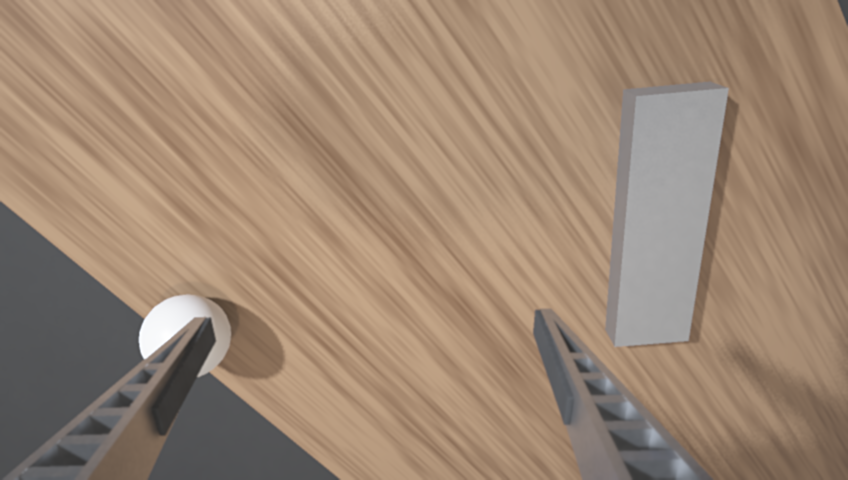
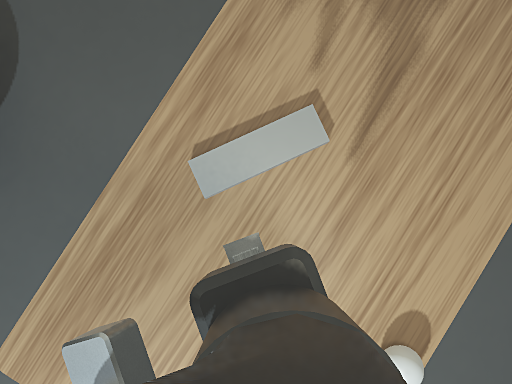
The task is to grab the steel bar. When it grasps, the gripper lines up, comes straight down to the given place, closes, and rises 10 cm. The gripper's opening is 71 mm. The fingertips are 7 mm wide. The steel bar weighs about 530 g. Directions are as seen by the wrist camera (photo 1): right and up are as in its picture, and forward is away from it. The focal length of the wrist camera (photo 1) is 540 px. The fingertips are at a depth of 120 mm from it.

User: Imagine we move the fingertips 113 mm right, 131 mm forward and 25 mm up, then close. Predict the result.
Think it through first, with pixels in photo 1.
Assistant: Open fingertips: (566, 228) and (718, 224)
Their height above the table: 8 mm
Way in: clear.
The fingers overlap it by 7 mm from their tips.
Width at the pads: 36 mm
Once gripped, the pads press on it head-on.
Weight: about 530 g
Center of mass: (658, 225), 1 mm horizontally from the middle of where it's gripped
The pads can hold that.
Answer: It's held firmly, and lifts cleanly.
